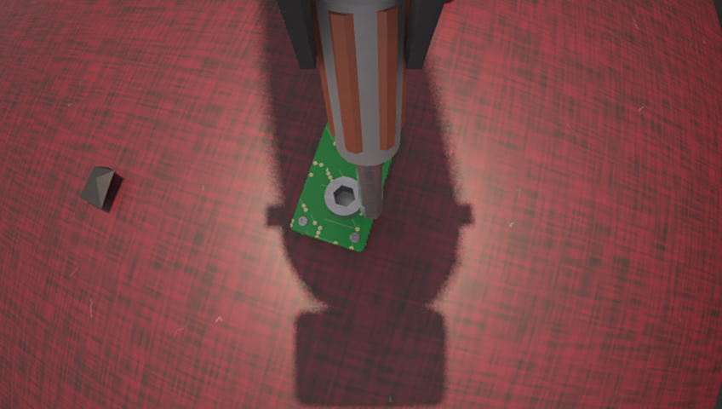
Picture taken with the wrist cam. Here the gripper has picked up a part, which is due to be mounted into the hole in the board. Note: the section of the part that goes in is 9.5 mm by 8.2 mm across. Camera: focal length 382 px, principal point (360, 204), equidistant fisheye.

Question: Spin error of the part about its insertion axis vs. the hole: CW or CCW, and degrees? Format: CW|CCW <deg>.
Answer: CCW 17

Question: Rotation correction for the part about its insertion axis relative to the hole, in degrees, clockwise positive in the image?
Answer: +17

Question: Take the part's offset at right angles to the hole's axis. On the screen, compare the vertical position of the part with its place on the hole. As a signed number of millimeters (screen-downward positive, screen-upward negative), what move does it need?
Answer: -7.8 mm

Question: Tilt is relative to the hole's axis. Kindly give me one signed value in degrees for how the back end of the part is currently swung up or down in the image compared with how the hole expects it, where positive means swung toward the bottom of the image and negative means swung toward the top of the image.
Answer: -20°

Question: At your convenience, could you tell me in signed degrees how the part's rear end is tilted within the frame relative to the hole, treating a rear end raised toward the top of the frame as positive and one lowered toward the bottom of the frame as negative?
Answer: +20°

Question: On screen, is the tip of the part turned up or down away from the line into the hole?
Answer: down

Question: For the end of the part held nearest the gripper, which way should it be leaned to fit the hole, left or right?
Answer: right

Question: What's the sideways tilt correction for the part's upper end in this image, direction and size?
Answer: Right, 2°

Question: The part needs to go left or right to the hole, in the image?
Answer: Left
